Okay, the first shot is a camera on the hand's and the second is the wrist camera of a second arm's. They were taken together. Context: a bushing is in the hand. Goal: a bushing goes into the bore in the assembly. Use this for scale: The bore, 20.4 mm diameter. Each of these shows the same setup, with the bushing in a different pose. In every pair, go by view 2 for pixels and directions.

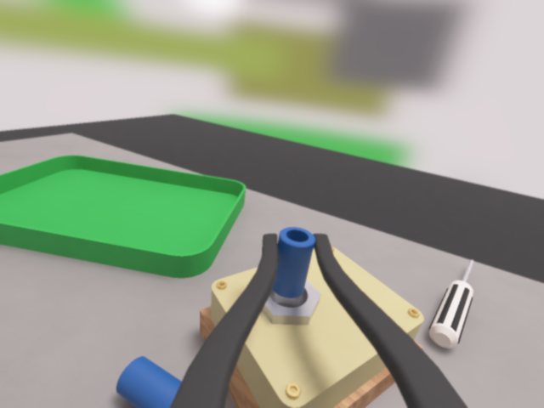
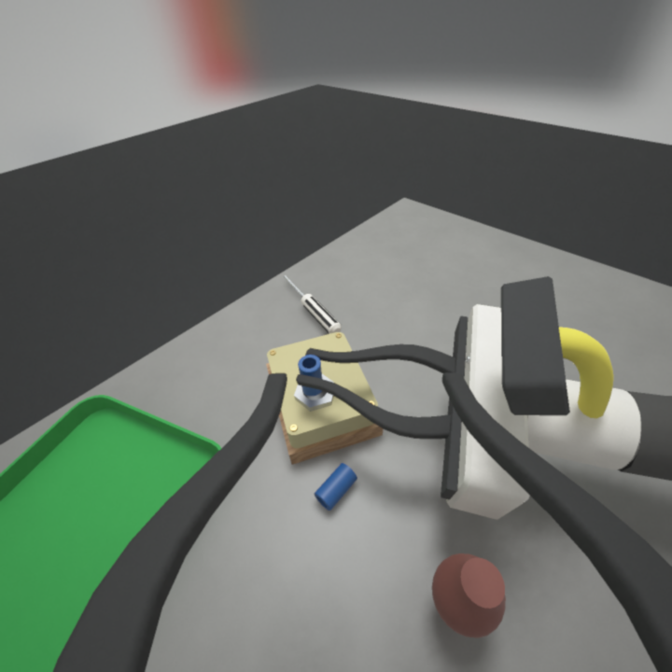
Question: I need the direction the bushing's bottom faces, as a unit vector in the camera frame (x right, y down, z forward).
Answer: [0.03, 0.70, 0.71]
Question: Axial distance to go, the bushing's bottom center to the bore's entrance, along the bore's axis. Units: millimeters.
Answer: 2.5 mm

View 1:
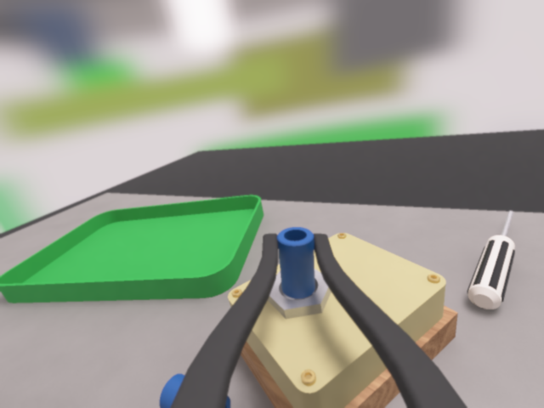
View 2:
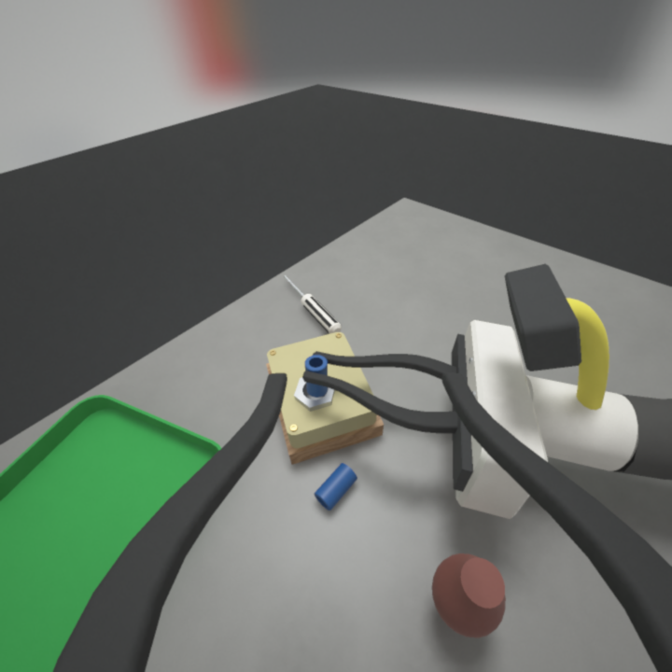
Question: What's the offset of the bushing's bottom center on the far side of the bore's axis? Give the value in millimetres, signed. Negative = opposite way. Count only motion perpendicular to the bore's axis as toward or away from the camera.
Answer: -0.8
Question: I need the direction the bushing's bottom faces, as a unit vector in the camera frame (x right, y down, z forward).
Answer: [0.00, 0.75, 0.66]
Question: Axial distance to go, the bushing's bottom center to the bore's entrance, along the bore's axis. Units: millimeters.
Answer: 0.9 mm

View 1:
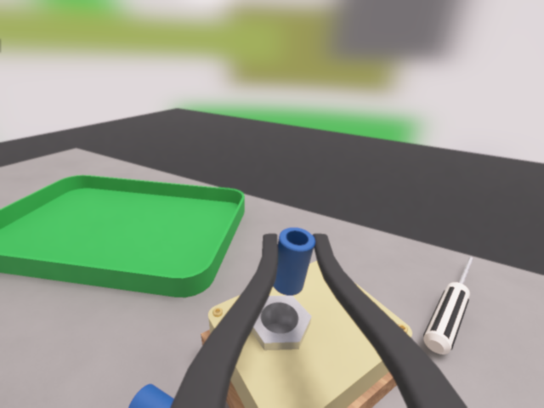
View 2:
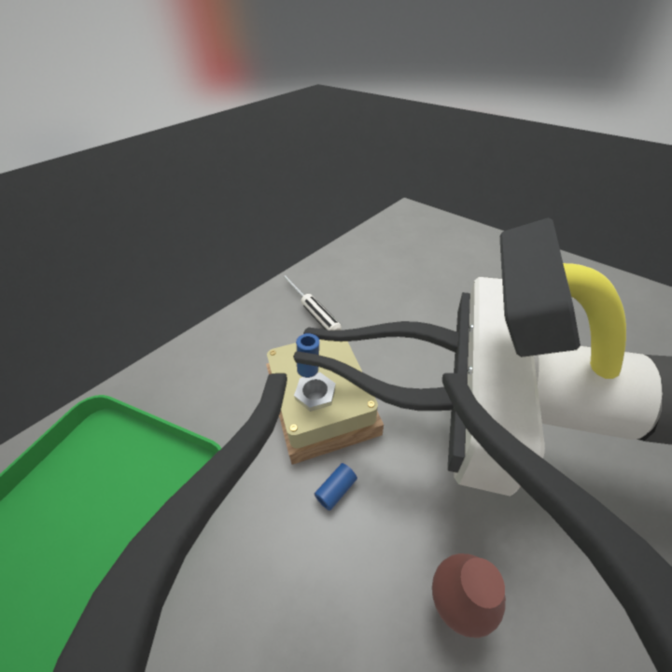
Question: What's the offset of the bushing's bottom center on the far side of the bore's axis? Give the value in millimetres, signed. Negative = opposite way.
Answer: 5.4
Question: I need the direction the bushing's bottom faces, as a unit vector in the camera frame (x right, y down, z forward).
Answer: [-0.06, 0.73, 0.68]
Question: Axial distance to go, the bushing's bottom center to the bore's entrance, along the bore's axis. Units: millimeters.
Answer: 19.4 mm

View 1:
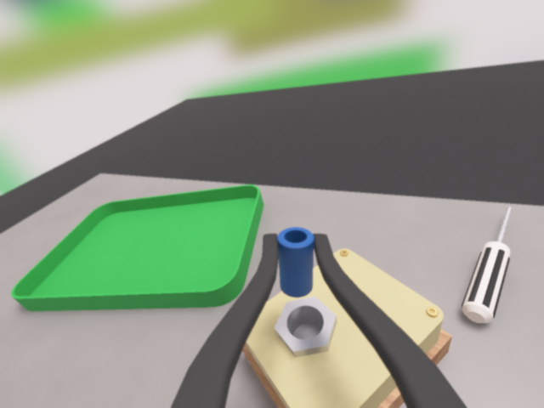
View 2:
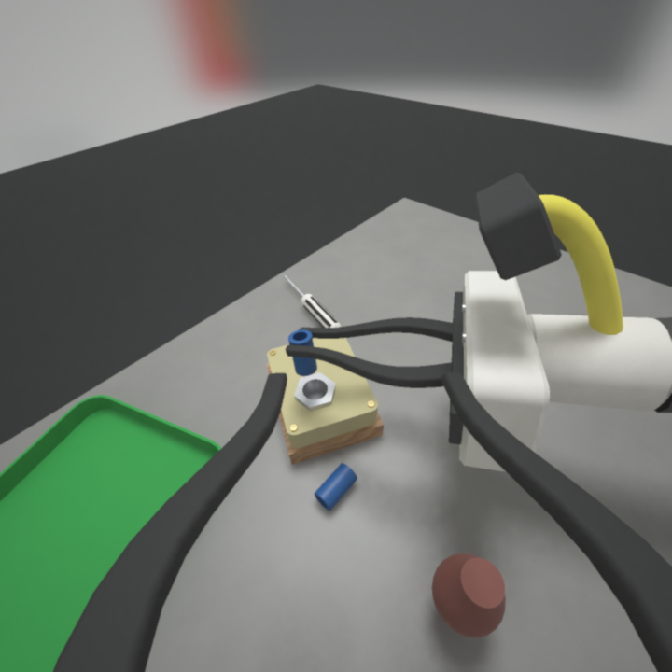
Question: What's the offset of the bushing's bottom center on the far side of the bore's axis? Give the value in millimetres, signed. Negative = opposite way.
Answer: 1.8
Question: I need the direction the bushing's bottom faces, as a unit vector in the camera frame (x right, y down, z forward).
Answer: [0.10, 0.81, 0.58]
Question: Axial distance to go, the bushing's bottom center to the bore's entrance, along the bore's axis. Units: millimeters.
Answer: 24.9 mm

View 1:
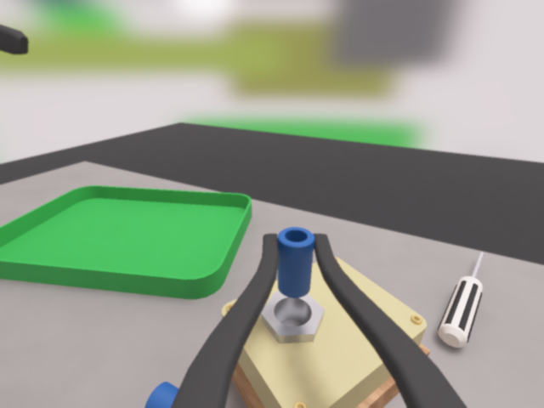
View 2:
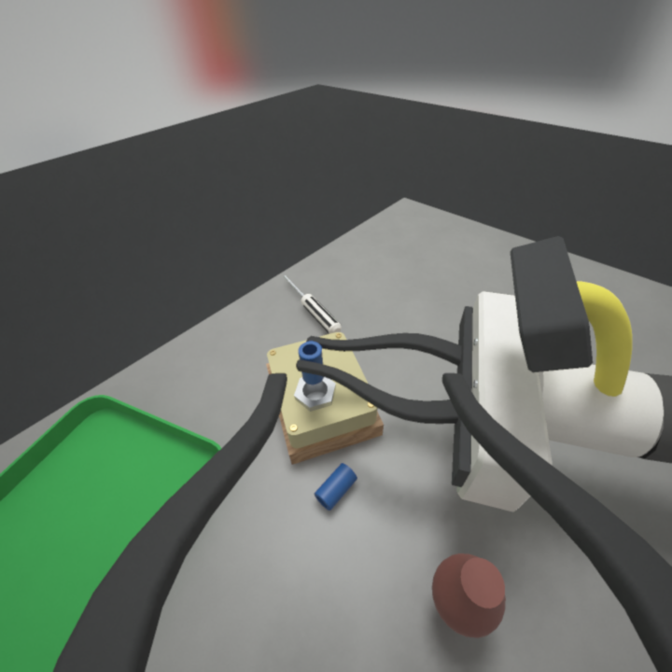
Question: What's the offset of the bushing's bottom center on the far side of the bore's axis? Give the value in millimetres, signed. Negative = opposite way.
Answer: 0.0
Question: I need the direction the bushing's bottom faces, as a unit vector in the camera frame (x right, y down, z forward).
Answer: [0.03, 0.69, 0.72]
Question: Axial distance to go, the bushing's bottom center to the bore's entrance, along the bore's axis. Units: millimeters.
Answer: 17.5 mm

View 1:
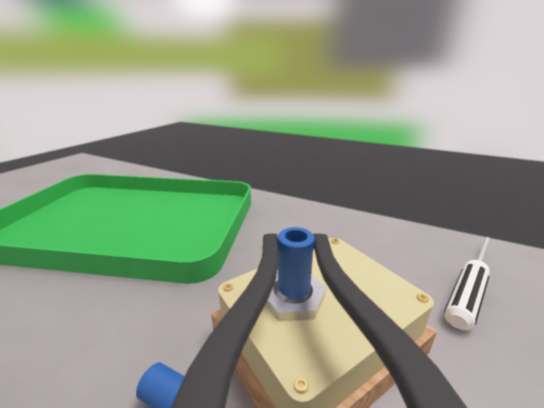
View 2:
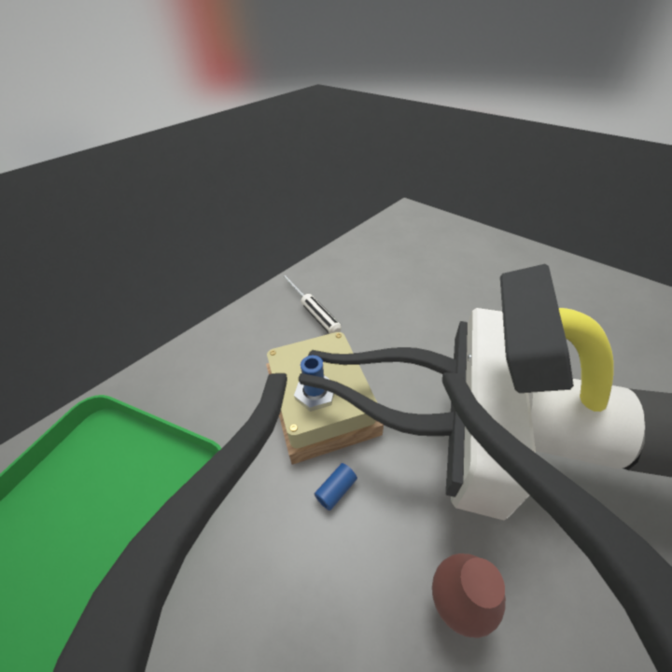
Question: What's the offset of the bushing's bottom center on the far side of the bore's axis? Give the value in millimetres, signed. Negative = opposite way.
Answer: 0.6
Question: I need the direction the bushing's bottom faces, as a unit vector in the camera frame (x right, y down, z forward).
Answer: [0.03, 0.69, 0.72]
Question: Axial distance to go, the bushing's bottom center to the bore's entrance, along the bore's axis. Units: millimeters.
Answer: 1.4 mm
